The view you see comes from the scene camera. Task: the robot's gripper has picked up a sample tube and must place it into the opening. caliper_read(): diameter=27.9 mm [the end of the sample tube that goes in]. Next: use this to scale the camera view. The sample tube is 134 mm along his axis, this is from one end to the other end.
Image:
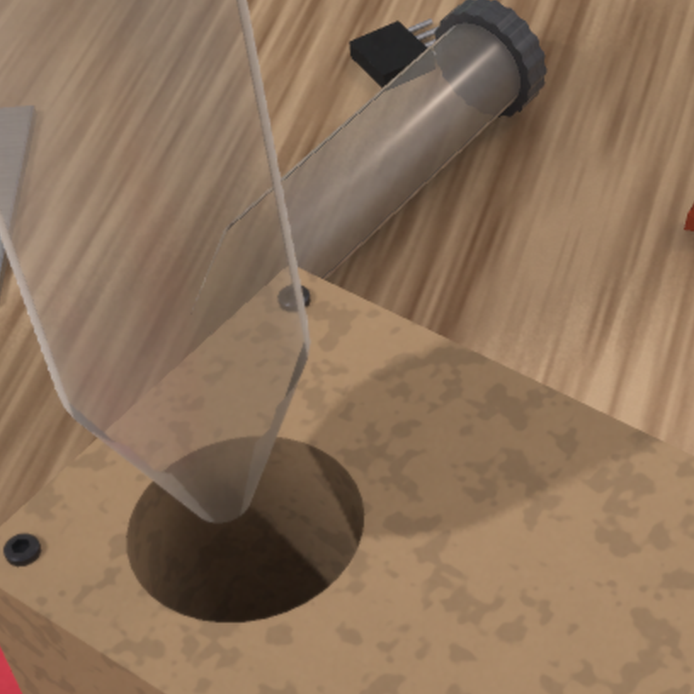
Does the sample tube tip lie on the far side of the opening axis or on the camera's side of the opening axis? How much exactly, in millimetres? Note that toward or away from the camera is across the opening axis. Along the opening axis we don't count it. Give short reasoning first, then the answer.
Tip at (222, 500), opening at (245, 525)
Gap along the axis ≈ 7.5 mm
Pushed straight in, it lands at (232, 539)
Its miss has a component of 10.1 px towards the camera
Scale that way ≈ 6.22 px/mm
Offset = 10.1 / 6.22 = 1.6 mm
Answer: 1.6 mm to the camera's side
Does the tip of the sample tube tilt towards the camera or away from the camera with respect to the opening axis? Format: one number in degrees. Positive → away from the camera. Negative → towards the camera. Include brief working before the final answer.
Tip at (222, 500)
50 mm back along its center line: (132, 171)
If it were straight, that would be at (133, 172)
The difference has a component of 0.5 px away from the camera
At about 6.47 px/mm, that's 0.5 / 6.47 = 0.1 mm
Its back end leans asin(0.1 / 50) = 0° that way
Answer: 0
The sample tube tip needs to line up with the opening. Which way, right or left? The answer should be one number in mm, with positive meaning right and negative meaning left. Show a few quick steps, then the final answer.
Tip at (222, 500), opening at (245, 525)
Gap along the axis ≈ 7.5 mm
Pushed straight in, it lands at (232, 539)
Its miss has a component of 15.5 px left
Scale that way ≈ 8.19 px/mm
Offset = 15.5 / 8.19 = 1.9 mm
Answer: 1.9
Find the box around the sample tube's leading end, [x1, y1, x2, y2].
[193, 478, 251, 522]
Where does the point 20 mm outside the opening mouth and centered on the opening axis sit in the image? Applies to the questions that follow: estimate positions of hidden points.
(217, 415)
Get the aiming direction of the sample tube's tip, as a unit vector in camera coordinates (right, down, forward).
[0.07, 0.64, 0.77]
